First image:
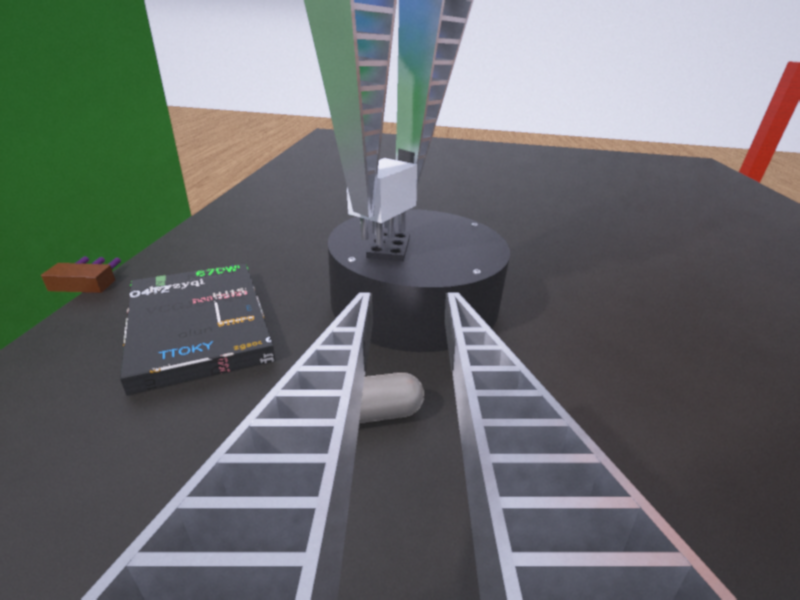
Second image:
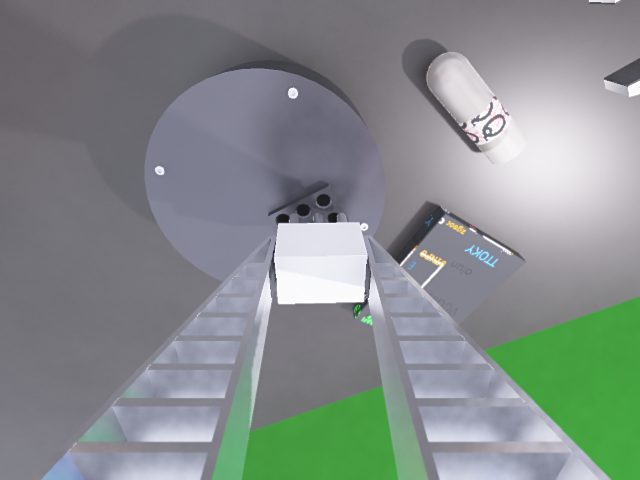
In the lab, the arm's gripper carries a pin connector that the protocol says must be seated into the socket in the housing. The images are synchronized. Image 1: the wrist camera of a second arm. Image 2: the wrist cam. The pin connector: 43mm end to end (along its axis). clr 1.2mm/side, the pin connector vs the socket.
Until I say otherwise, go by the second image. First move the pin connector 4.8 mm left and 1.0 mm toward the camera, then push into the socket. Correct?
No. Turn the pin connector 28° counterclockwise, as seen from its tail end. Then make that move, and guide it straight in.
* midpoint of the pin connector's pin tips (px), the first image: (383, 234)
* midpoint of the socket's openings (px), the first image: (389, 241)
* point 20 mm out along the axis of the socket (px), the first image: (389, 212)
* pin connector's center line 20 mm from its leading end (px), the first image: (383, 205)
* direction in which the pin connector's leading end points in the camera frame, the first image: [-0.01, 0.85, 0.52]
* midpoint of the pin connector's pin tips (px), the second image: (317, 227)
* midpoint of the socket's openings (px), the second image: (308, 220)
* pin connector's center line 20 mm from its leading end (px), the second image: (319, 249)
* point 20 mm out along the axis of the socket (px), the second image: (308, 239)
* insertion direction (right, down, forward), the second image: [-0.02, -0.52, 0.86]
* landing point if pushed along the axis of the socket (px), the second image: (317, 221)
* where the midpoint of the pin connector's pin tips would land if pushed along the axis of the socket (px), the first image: (383, 243)

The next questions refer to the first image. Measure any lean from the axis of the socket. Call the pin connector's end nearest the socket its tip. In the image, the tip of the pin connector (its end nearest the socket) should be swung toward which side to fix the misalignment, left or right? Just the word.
left

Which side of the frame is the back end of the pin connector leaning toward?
Left
